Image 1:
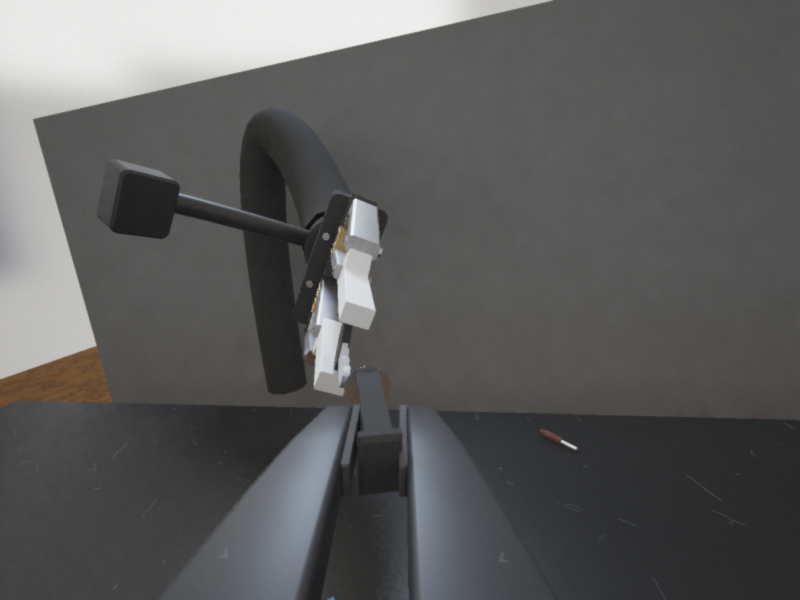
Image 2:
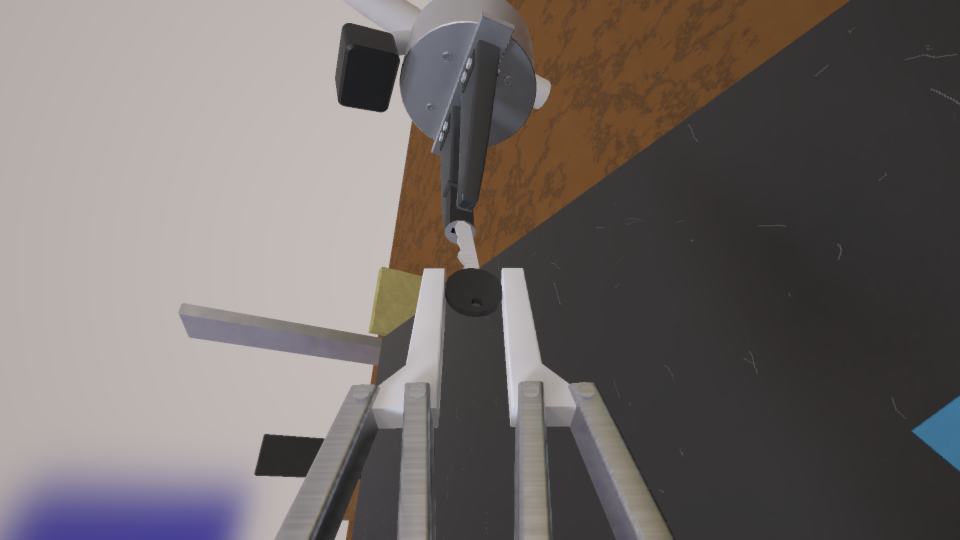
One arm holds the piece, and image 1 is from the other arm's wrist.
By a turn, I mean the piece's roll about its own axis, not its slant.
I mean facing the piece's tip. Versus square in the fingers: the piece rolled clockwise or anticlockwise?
anticlockwise
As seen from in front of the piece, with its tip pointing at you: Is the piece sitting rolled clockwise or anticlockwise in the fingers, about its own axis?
anticlockwise
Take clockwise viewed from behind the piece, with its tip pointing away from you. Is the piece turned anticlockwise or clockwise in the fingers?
clockwise
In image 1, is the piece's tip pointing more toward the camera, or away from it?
toward
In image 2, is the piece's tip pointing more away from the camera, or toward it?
away
